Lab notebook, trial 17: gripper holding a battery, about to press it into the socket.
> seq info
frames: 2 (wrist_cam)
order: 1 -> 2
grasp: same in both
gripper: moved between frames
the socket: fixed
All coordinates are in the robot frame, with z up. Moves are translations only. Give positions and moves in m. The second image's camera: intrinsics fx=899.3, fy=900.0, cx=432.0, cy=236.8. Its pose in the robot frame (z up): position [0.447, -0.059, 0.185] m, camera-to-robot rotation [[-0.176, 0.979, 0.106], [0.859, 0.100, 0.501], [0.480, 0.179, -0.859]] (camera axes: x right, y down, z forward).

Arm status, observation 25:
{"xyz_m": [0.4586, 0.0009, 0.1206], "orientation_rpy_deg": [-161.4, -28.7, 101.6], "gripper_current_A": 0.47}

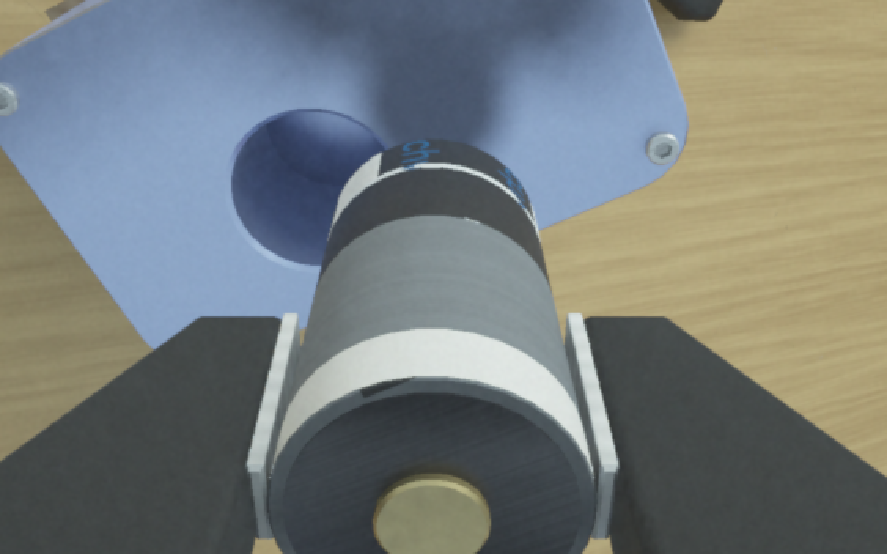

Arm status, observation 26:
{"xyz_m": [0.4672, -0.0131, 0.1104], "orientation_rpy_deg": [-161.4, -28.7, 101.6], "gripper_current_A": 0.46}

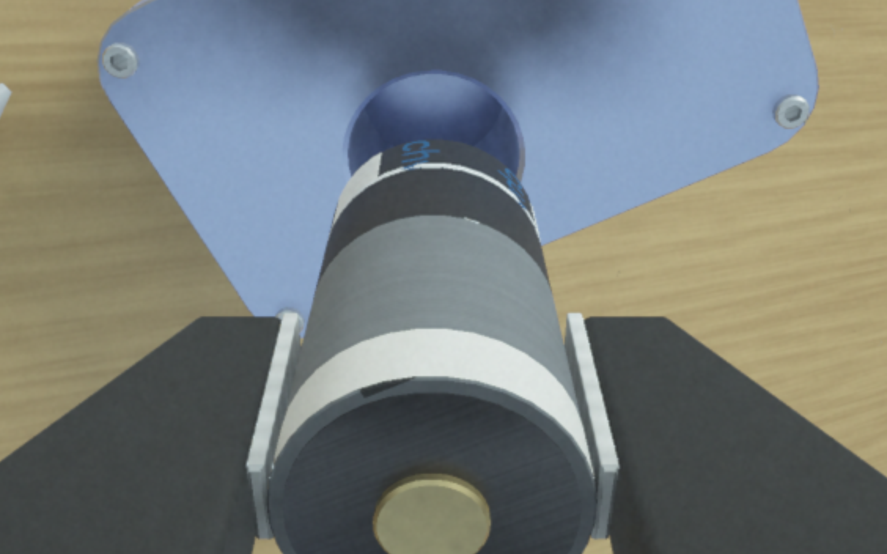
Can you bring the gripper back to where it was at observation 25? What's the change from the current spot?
[-0.0086, 0.0140, 0.0102]
